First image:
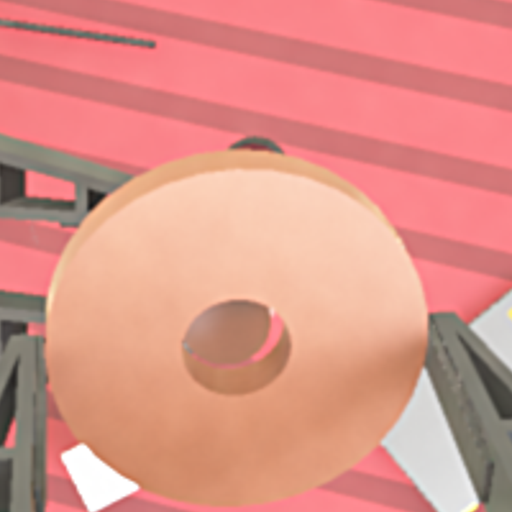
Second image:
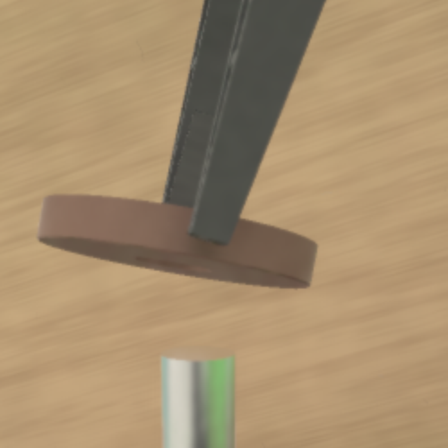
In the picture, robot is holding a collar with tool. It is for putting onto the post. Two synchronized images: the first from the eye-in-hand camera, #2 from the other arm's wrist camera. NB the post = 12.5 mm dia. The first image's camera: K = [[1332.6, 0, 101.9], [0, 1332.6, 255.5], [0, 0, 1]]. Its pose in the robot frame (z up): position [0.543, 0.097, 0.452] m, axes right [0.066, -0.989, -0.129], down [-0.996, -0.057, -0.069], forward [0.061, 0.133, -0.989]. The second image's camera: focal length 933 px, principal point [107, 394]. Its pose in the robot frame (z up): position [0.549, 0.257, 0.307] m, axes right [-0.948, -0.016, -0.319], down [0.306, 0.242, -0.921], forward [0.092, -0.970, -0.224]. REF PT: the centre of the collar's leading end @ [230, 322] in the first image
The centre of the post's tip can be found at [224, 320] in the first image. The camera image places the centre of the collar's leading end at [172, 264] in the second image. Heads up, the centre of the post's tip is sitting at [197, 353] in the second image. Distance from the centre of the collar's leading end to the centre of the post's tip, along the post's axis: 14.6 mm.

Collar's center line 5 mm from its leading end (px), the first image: [235, 342]
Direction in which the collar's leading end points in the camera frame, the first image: [-0.02, -0.42, 0.91]
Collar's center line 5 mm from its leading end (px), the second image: [177, 234]
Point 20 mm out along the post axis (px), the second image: [197, 231]
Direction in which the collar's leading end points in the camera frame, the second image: [-0.17, 0.98, 0.08]
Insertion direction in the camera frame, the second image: [0.03, 0.97, 0.24]
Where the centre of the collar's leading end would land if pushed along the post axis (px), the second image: [173, 352]
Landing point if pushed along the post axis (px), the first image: [236, 292]
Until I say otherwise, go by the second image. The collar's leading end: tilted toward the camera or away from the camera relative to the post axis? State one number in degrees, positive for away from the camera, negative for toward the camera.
-10
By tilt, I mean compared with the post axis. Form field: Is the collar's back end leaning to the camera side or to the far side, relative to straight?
The back end leans 10° to the far side.
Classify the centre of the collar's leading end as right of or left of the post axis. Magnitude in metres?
0.0041 m left
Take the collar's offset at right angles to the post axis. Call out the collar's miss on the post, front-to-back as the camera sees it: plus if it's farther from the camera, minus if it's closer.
+1.1 mm
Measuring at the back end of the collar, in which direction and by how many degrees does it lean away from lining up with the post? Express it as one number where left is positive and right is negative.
-11°
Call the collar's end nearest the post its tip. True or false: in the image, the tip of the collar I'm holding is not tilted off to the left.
False
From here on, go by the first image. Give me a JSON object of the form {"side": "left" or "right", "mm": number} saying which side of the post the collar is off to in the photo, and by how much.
{"side": "right", "mm": 0.8}
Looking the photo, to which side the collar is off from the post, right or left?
Right
